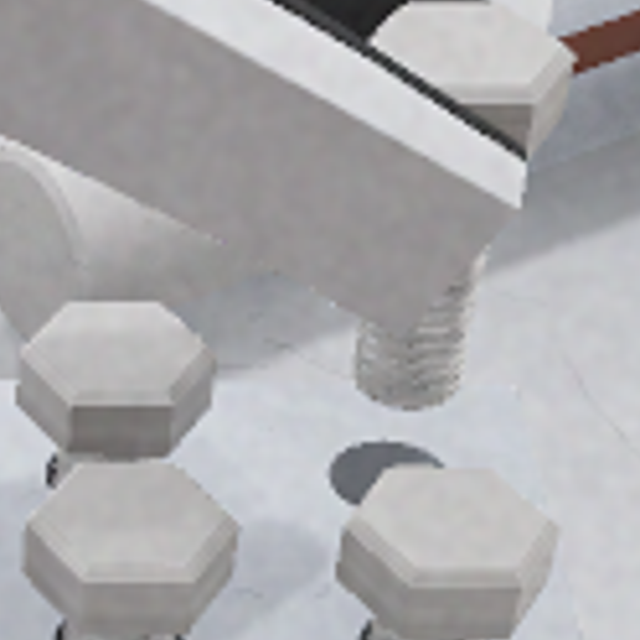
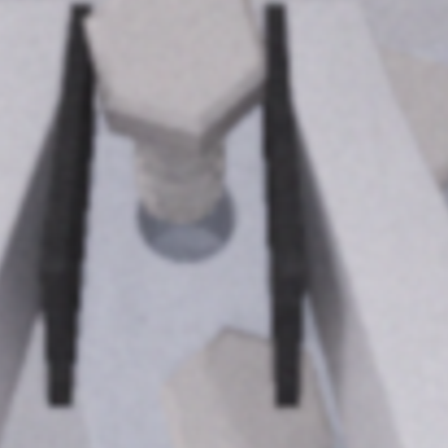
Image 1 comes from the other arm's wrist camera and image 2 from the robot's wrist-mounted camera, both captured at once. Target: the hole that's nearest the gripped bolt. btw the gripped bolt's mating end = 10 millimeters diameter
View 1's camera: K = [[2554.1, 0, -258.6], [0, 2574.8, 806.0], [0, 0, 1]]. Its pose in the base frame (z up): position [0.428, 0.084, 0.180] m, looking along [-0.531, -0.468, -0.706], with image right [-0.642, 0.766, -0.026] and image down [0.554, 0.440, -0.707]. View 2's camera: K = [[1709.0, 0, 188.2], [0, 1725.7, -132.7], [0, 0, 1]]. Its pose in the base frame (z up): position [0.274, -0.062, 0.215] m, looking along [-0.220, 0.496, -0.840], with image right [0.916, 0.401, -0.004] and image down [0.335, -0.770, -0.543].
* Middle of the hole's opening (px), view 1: [390, 478]
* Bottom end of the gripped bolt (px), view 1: [405, 380]
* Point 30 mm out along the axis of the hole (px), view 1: [444, 197]
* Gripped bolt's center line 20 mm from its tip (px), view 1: [440, 186]
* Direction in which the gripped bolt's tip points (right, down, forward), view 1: [0.03, 0.71, 0.71]
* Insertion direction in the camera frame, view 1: [0.03, 0.71, 0.71]
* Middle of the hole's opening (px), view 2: [186, 214]
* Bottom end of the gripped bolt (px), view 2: [180, 181]
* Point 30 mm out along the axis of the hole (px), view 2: [185, 100]
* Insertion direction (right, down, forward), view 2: [0.00, 0.54, 0.84]
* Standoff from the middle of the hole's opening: 10.6 mm
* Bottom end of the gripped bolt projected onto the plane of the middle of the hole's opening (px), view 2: [180, 218]
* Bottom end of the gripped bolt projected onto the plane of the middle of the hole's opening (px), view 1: [387, 473]

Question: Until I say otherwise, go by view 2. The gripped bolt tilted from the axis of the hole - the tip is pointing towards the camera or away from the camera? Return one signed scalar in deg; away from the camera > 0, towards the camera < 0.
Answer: 0
